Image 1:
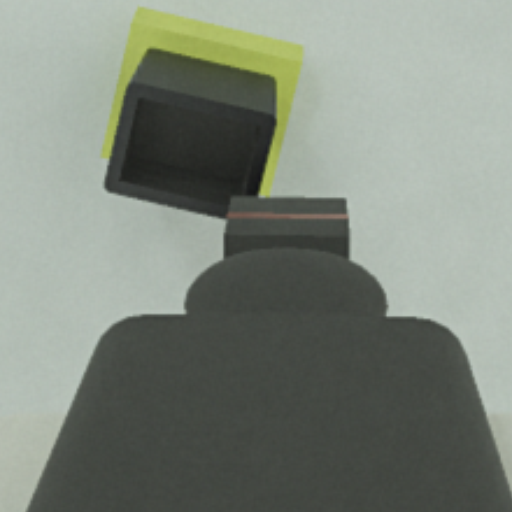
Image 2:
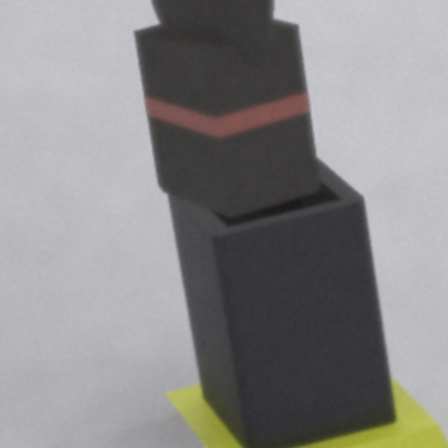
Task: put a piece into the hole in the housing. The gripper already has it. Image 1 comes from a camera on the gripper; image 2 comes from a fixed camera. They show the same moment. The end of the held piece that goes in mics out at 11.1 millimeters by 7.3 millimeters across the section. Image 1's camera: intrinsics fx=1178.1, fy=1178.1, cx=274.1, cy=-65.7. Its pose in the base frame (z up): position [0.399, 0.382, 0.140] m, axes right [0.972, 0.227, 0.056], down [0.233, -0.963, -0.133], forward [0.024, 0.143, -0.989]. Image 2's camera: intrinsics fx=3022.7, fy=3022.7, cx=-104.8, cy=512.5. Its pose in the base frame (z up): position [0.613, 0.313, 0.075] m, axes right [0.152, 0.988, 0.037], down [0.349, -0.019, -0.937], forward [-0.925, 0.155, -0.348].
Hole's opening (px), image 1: (190, 153)
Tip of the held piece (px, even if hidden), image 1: (288, 231)
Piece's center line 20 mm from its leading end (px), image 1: (285, 311)
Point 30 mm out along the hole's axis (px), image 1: (161, 266)
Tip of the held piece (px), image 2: (238, 192)
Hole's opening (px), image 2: (262, 191)
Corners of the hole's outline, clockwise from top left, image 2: (185, 184), (295, 158), (342, 199), (227, 227)
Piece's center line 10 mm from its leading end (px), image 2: (218, 55)
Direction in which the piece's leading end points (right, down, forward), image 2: [0.18, 0.92, 0.34]
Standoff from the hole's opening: 4.0 mm
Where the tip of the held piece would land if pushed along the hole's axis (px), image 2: (247, 244)
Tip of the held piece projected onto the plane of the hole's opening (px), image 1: (288, 218)
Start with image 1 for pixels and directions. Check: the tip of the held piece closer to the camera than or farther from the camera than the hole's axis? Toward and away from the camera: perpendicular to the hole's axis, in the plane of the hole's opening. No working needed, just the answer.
Farther
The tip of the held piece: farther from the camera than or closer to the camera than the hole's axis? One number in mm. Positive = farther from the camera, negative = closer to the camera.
+5.7
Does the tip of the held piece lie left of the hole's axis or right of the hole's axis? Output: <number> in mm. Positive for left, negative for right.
-10.5
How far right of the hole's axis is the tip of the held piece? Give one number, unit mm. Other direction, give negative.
+10.5
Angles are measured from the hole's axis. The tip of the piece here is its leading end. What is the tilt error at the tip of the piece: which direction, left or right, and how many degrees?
Right, 1.6°
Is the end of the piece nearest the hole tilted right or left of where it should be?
right
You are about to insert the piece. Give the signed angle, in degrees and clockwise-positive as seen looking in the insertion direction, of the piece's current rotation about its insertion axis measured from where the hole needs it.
-13.5°
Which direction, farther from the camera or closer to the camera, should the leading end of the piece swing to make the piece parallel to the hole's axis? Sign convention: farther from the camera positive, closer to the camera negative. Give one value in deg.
-1.5
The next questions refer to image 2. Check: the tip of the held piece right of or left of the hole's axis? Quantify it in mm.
1.7 mm left
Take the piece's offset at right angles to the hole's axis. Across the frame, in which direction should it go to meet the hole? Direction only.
right
